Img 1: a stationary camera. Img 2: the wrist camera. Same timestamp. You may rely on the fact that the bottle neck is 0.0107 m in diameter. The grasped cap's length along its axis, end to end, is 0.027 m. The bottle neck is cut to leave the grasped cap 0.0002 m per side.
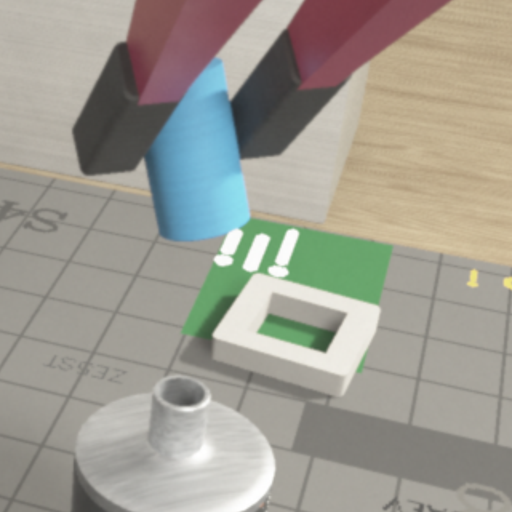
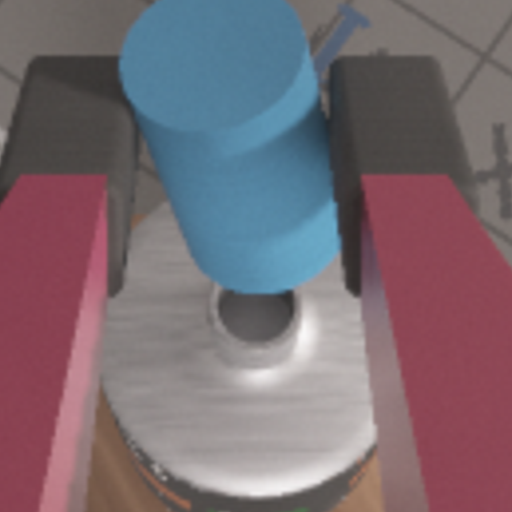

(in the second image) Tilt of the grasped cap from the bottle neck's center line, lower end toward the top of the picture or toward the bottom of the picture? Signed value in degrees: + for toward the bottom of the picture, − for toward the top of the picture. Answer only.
+17

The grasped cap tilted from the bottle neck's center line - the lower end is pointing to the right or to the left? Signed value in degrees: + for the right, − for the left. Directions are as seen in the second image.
+10

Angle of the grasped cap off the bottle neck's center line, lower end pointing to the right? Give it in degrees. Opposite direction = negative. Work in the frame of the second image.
+10

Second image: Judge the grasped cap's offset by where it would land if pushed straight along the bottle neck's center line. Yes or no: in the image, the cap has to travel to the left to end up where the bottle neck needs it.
Yes

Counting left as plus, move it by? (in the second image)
0.6 mm
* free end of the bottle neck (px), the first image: (181, 392)
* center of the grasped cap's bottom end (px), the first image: (204, 225)
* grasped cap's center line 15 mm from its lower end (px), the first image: (188, 141)
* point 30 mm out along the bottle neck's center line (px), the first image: (198, 254)
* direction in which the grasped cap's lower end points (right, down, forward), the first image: [0.23, 0.91, 0.35]
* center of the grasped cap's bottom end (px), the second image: (266, 222)
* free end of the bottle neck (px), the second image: (256, 304)
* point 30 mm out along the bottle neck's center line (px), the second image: (259, 239)
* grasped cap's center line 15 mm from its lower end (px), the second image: (238, 134)
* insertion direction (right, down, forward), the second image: [0.00, 0.34, 0.94]
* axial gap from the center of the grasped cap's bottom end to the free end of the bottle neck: 35.6 mm
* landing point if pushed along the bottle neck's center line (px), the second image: (261, 302)
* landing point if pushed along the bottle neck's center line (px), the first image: (184, 390)

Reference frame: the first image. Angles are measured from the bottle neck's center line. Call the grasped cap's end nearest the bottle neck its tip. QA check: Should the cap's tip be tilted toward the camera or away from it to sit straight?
The tip should be tilted 11° away from the camera.
